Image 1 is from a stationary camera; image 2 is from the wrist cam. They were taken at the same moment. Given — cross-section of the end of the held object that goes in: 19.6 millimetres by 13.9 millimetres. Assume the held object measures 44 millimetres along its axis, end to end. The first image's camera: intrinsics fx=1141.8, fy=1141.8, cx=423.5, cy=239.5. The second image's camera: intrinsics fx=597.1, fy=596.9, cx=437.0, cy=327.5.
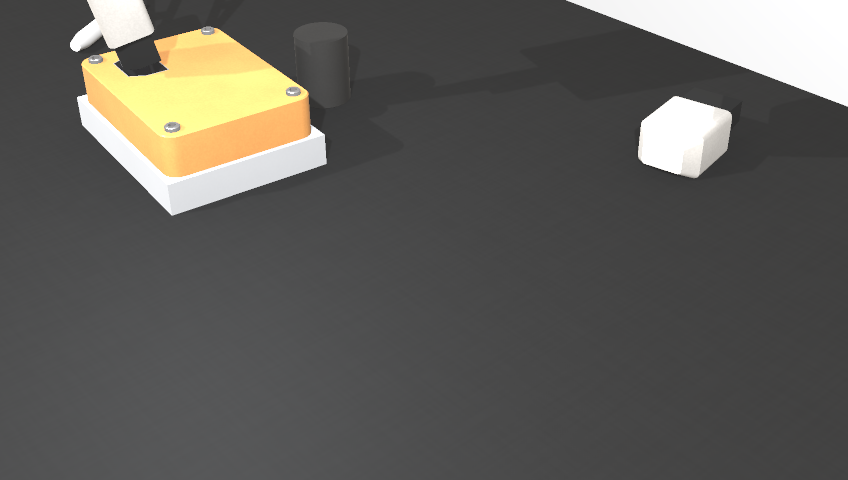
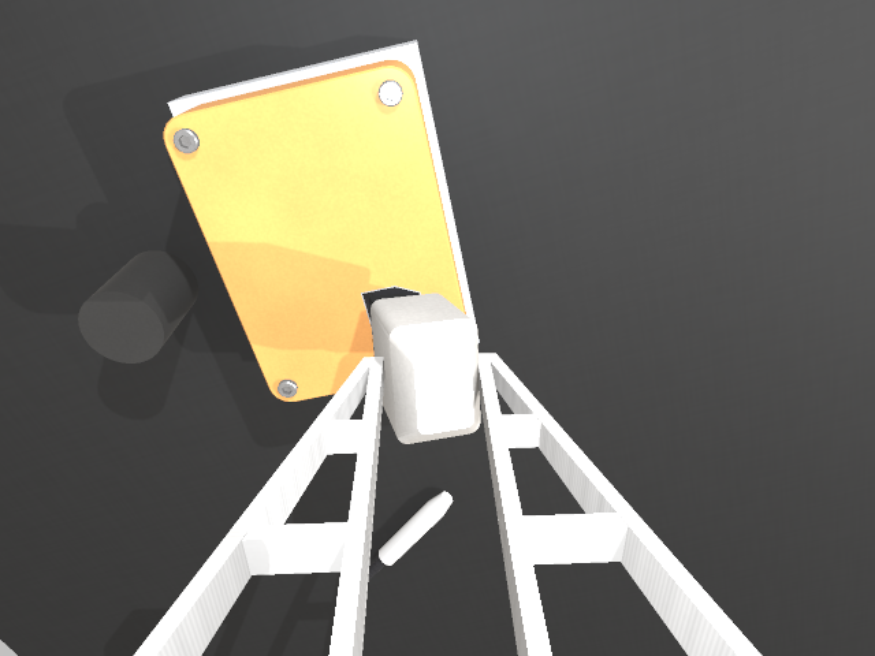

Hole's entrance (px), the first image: [139, 65]
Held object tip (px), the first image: [137, 53]
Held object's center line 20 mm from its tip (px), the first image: [119, 11]
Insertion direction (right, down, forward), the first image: [0.01, 0.84, 0.55]
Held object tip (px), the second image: [398, 330]
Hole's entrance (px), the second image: [398, 321]
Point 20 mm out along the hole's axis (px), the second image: [396, 362]
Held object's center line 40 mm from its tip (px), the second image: [439, 385]
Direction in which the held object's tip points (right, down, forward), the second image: [-0.26, -0.26, 0.93]
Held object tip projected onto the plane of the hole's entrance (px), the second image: [399, 321]
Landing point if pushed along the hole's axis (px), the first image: [138, 65]
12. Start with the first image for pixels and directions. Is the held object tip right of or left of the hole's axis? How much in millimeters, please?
0 mm
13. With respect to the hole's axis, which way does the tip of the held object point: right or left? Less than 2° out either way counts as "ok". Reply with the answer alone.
Right
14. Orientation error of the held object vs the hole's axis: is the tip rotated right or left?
Right
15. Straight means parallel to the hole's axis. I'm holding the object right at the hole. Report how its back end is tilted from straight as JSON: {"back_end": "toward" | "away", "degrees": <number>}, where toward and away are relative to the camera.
{"back_end": "toward", "degrees": 14.8}
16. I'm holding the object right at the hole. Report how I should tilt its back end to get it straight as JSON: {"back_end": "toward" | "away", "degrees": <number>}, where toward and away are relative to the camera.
{"back_end": "away", "degrees": 14.8}
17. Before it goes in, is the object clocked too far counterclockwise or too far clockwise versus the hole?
clockwise
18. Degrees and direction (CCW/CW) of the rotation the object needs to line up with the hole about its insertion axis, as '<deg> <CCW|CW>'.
11.0 CCW
